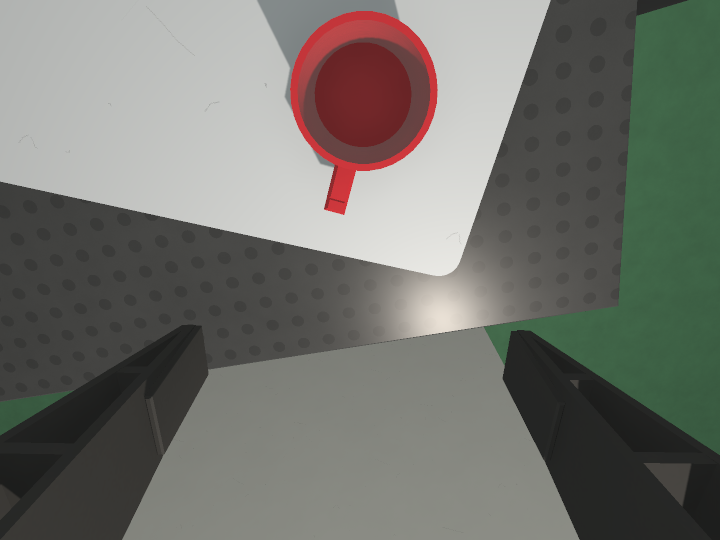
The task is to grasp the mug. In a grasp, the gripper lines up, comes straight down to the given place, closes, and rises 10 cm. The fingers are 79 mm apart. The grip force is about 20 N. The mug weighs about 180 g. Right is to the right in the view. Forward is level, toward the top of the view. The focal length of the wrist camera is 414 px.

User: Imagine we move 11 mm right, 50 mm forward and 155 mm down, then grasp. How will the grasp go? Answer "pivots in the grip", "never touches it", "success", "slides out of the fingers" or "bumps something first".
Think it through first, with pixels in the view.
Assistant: Open fingertips: (308, 120) and (448, 122)
Their height above the table: 52 mm
Way in: a finger hits the mug at (297, 115).
Answer: bumps something first

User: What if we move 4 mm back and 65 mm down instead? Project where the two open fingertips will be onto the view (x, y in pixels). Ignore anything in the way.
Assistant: (261, 269) and (453, 273)
